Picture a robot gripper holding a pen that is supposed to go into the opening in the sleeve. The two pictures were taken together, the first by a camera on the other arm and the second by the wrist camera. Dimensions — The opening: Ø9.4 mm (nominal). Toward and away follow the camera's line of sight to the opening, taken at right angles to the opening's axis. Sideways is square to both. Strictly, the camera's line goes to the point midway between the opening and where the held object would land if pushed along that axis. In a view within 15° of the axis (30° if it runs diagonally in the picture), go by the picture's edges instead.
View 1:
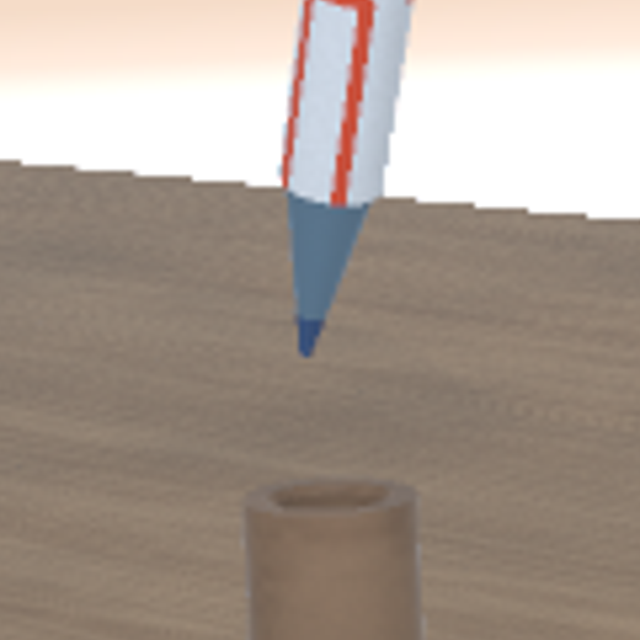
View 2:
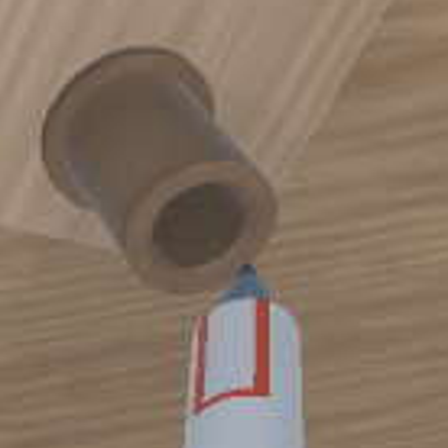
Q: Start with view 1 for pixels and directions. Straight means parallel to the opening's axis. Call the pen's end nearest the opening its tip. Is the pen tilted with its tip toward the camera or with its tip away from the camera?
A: It's tilted 19° with its tip away from the camera.

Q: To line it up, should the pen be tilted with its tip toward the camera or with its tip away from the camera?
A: Tilt it 19° with its tip toward the camera.

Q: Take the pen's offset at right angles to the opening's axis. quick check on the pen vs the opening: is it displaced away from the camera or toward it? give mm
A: toward the camera, 1.4 mm

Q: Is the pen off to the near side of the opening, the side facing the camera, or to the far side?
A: near

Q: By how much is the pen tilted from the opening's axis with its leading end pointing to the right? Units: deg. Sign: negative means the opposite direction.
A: -10

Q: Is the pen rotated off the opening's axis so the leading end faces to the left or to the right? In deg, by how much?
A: Left, 10°
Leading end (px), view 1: (305, 355)
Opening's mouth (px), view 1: (329, 496)
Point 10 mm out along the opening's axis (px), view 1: (324, 379)
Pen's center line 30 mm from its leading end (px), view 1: (354, 18)
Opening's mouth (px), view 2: (201, 229)
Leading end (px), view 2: (246, 267)
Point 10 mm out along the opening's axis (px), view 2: (236, 275)
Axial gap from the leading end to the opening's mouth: 12.4 mm
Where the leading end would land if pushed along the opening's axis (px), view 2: (202, 211)
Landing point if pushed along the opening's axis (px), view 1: (312, 500)
